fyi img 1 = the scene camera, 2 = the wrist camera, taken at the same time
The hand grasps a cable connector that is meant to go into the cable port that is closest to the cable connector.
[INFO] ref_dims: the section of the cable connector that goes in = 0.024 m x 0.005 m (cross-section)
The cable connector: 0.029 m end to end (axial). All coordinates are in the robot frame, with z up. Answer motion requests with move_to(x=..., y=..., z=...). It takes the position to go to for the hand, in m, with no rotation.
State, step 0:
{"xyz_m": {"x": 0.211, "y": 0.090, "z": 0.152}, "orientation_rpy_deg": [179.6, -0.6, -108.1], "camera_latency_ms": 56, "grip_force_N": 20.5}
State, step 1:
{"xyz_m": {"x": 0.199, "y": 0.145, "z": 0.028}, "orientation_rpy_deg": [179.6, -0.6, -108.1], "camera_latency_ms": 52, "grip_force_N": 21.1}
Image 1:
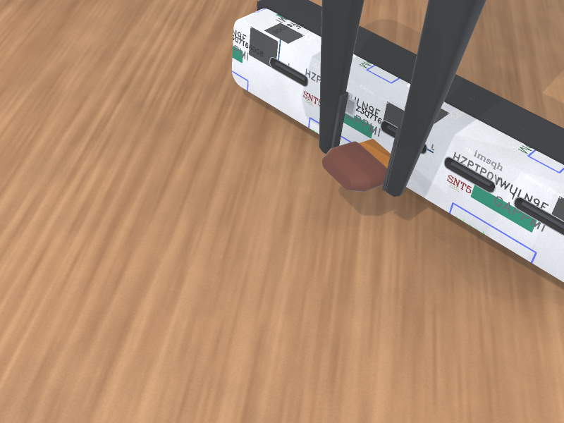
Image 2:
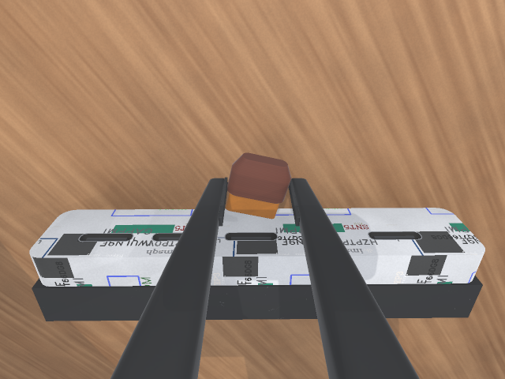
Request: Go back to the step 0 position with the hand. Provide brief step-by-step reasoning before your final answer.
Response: Now at {"x": 0.199, "y": 0.145, "z": 0.028}
Move by {"x": 0.012, "y": -0.055, "z": 0.124}
x: 0.199 + 0.012 = 0.211
y: 0.145 - 0.055 = 0.090
z: 0.028 + 0.124 = 0.152
Final answer: move_to(x=0.211, y=0.090, z=0.152)
